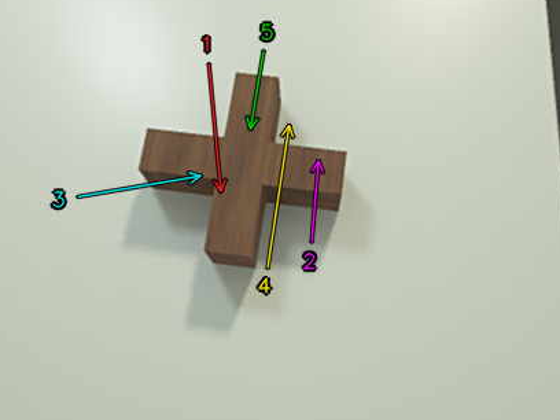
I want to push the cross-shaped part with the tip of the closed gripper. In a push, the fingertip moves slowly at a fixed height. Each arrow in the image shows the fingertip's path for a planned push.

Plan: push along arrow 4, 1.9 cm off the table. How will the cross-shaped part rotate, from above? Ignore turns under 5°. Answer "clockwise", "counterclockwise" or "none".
counterclockwise
